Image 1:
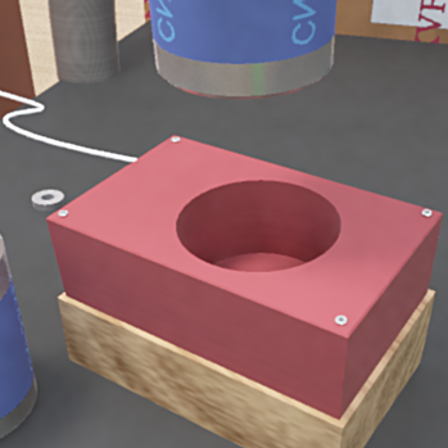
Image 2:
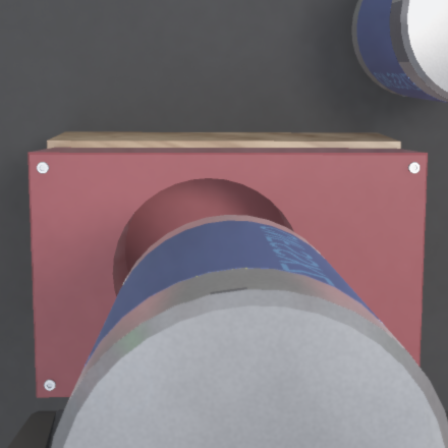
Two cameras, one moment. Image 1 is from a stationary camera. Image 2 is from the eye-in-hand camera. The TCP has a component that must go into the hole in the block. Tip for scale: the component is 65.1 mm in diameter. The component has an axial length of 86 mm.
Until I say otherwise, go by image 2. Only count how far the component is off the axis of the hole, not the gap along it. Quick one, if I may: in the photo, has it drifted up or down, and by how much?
Down, 0.8 mm

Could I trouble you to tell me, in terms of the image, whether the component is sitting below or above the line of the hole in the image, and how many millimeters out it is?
Below, 0.8 mm

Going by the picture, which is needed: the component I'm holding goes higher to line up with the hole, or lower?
higher

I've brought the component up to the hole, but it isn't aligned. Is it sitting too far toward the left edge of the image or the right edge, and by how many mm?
The right edge, 5.4 mm

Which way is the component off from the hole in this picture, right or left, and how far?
Right, 5.4 mm
